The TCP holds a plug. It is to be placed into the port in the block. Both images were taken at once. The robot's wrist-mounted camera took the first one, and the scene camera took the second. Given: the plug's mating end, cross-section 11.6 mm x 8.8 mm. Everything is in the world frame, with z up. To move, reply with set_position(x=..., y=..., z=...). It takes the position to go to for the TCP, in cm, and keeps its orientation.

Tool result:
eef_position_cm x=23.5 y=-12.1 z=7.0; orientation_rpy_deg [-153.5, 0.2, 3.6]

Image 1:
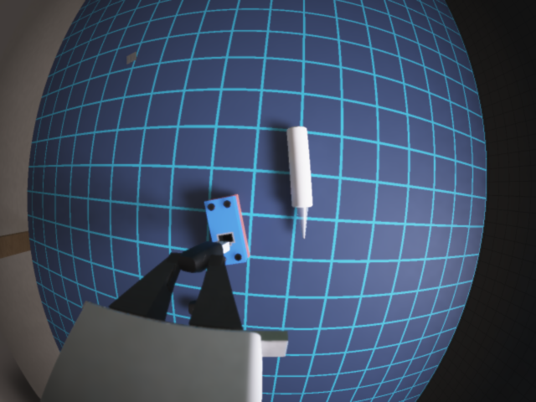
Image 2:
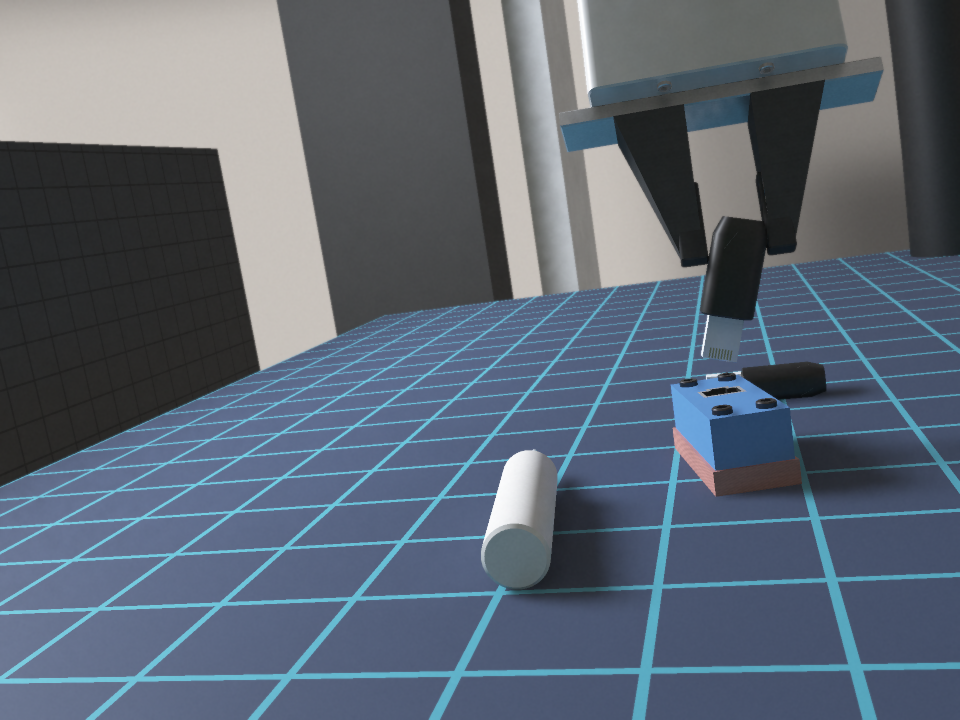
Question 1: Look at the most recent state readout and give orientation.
[-153.5, 0.2, 3.6]

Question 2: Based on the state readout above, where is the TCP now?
x=23.5 y=-12.1 z=7.0

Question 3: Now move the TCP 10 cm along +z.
set_position(x=23.5, y=-12.1, z=17.0)
